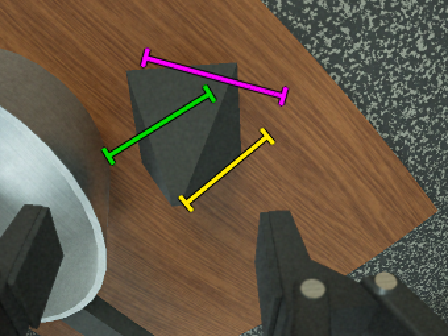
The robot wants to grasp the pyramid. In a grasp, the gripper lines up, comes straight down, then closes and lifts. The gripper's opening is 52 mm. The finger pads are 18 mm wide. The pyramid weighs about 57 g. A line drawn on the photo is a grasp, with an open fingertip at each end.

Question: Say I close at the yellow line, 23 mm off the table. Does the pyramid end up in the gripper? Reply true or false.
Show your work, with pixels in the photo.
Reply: Open fingertips: (186, 203) and (267, 136)
Way in: clear.
The fingers overlap it by 16 mm from their tips.
They meet a corner or a slope.
That's too steep for friction to hold.
Answer: false
